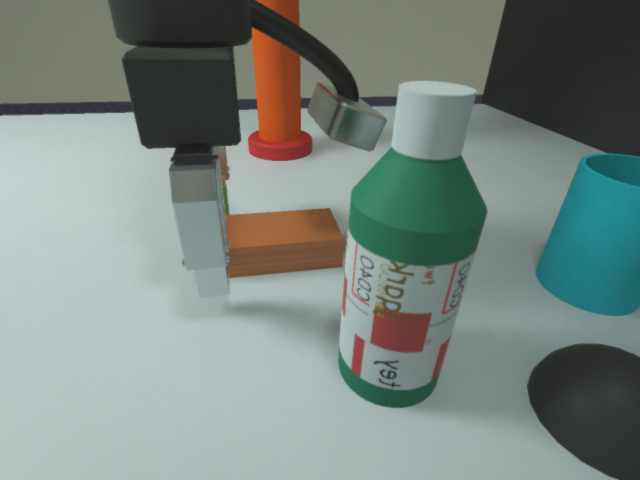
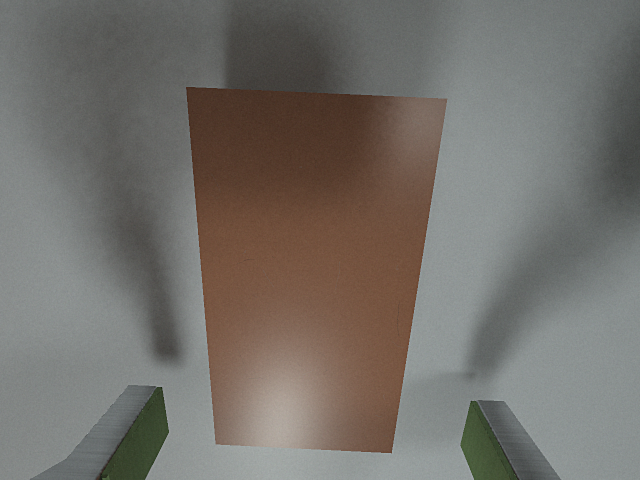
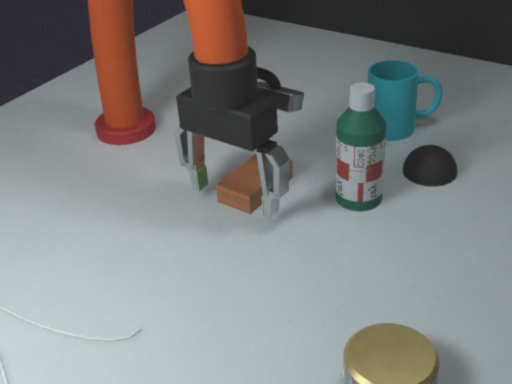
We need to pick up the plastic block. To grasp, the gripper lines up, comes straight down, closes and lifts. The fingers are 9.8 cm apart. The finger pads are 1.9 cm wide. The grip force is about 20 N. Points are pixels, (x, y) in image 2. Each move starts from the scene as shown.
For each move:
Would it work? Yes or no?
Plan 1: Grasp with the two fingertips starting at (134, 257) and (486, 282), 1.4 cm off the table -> Yes
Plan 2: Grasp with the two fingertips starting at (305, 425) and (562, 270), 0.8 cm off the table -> No
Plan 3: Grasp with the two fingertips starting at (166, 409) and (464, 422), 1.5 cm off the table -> Yes
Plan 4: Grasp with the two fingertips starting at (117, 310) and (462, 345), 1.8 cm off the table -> Yes
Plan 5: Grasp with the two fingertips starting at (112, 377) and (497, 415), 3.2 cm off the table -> No
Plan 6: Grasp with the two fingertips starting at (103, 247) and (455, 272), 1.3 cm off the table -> Yes
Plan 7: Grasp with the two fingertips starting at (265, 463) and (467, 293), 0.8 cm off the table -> No
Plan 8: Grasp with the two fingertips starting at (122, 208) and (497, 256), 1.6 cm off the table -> Yes
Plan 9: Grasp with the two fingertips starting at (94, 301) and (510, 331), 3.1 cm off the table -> No
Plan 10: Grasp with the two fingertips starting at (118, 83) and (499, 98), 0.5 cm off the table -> Yes
